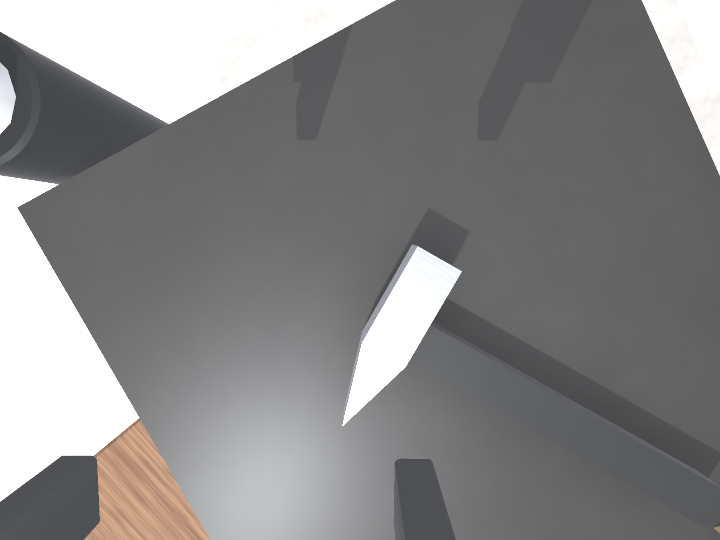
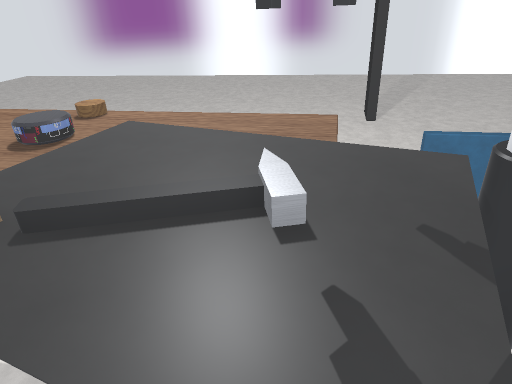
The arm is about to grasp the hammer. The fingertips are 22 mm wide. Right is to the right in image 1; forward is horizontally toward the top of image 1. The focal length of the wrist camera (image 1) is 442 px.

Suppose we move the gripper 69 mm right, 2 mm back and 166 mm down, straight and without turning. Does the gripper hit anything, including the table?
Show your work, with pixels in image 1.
Path of the gripper's tip: (246, 491) to (414, 348)
Height above the table: 174 mm to 8 mm
After 165 mm, a finger hits the hammer at (493, 369).
Answer: Yes

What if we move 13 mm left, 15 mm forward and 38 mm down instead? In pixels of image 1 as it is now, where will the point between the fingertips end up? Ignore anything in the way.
(238, 393)

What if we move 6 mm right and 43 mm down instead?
(290, 427)

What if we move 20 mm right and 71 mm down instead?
(332, 399)

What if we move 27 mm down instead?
(266, 447)

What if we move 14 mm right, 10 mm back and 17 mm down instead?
(303, 491)

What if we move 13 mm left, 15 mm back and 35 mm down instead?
(238, 473)

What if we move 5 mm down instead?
(250, 481)
